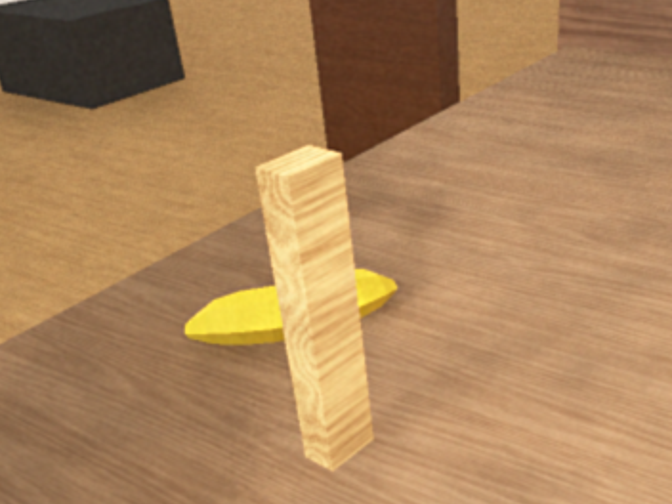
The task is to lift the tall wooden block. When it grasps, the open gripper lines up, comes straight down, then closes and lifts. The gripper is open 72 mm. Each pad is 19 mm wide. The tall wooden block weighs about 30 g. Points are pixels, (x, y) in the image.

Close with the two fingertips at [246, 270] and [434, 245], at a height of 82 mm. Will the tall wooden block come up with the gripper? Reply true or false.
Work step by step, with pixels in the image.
Way in: clear.
The fingers overlap it by 44 mm from their tips.
They only catch its edge, so the first finger pushes it aside.
Answer: false
